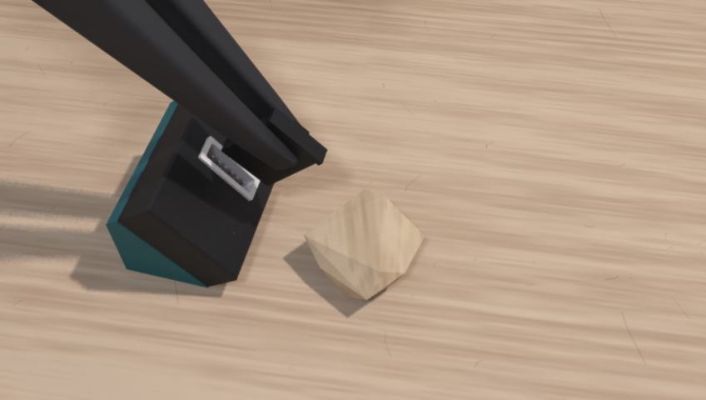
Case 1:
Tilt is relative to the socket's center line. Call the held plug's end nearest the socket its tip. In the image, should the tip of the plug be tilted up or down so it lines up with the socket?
up
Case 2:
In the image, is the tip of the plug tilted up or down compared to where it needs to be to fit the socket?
down
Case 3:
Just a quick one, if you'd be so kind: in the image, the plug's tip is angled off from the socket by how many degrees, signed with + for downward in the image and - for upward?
+4.9°
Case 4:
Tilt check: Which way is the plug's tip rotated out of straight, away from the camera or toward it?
The tip is rotated 4.3° away from the camera.
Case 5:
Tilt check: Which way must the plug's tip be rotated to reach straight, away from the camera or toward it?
The tip must be rotated 4.3° toward the camera.
